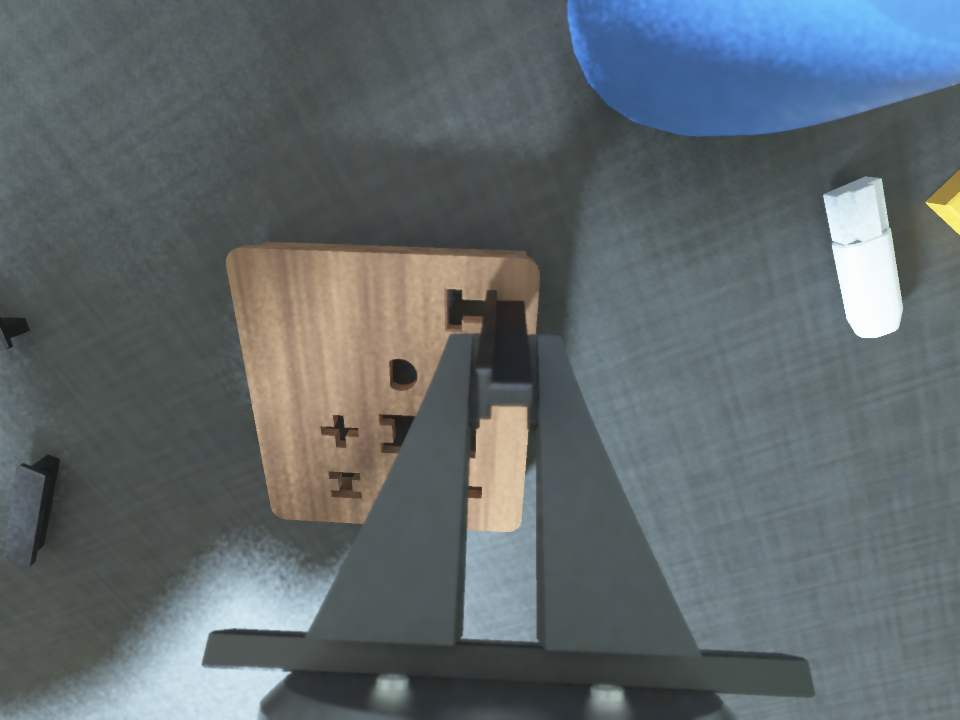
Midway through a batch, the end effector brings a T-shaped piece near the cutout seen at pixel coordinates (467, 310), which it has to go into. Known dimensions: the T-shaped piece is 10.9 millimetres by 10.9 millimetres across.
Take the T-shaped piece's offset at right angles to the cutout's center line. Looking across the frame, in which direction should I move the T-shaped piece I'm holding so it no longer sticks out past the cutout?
To the left.

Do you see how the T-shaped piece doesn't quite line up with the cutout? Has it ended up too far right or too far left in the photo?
It's ended up too far right.

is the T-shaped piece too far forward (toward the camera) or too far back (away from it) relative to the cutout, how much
too far forward, 2 mm

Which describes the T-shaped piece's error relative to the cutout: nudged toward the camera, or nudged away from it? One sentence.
It's nudged toward the camera.

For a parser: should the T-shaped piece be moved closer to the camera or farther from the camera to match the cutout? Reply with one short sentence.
It should be moved farther from the camera.
